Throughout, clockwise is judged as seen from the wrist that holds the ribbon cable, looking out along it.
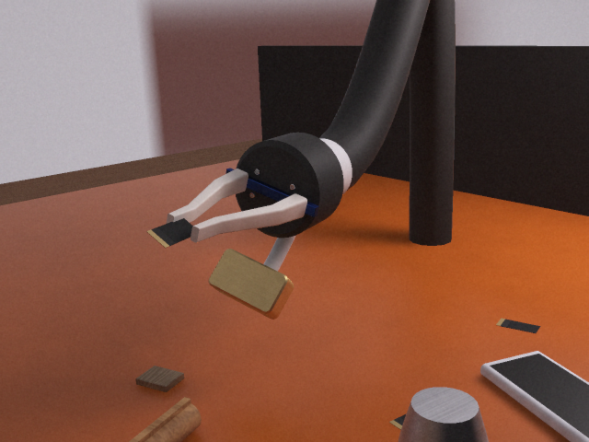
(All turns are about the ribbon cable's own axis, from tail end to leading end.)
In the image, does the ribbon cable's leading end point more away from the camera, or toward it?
Toward
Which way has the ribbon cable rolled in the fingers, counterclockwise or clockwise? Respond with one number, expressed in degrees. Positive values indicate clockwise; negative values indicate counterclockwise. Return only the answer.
-15
